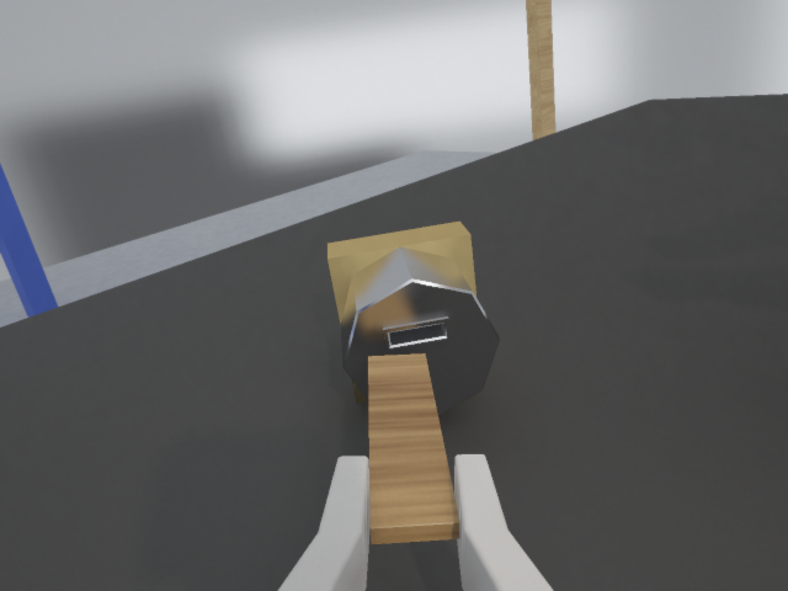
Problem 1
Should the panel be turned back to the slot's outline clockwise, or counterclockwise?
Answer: counterclockwise

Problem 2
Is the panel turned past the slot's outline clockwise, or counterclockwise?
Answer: clockwise

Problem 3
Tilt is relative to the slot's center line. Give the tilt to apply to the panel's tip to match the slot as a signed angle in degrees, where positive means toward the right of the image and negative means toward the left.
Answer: -3.1°

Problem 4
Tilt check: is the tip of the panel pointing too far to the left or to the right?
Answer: right

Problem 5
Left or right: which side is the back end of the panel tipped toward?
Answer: Left

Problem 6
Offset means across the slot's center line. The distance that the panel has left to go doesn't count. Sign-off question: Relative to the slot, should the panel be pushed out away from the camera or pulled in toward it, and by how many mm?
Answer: In toward the camera, 2.6 mm

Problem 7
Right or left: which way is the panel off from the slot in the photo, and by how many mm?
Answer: Left, 10.6 mm
